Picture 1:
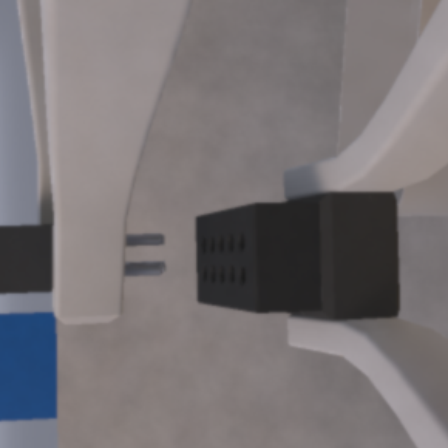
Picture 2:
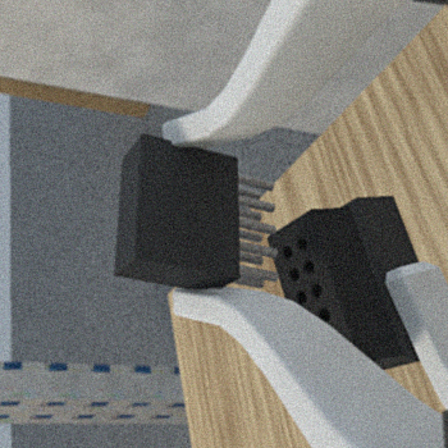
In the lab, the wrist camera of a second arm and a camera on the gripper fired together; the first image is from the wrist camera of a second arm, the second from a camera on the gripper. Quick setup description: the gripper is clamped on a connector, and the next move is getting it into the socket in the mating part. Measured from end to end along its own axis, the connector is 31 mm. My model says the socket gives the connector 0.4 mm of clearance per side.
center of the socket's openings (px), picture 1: (221, 259)
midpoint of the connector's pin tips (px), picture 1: (162, 253)
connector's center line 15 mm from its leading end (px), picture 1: (80, 256)
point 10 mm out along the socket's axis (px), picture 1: (163, 260)
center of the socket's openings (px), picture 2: (308, 294)
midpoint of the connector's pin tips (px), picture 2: (266, 234)
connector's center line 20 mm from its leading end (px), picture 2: (180, 215)
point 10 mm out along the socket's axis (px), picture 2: (269, 298)
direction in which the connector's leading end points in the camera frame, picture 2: [0.94, 0.21, 0.27]
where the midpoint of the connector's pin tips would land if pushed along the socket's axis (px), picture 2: (293, 232)
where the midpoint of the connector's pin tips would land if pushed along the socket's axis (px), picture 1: (199, 252)
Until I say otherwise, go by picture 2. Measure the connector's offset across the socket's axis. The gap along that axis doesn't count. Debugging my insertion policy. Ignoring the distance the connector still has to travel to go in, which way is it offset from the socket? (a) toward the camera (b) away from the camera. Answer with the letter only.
b
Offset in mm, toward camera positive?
-2.2 mm
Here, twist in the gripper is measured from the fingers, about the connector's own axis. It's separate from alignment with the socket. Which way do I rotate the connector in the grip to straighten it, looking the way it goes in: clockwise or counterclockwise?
clockwise
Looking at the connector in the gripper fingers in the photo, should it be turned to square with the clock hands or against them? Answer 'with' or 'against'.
with
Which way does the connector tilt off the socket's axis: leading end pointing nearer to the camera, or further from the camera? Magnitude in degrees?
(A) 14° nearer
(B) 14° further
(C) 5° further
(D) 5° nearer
D
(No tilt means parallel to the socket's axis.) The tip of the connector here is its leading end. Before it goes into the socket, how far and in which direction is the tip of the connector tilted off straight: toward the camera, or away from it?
5° toward the camera
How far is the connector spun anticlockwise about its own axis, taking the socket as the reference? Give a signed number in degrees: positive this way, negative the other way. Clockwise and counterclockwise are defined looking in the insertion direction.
-1
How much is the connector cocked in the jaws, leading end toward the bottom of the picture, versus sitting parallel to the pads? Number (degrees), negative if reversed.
15
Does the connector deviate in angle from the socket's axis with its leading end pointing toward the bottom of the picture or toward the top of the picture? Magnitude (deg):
down, 15°
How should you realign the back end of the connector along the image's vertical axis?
Tilt it down
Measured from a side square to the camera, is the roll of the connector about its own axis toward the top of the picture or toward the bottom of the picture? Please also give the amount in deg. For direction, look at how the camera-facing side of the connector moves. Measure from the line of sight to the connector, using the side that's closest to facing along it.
up, 27°
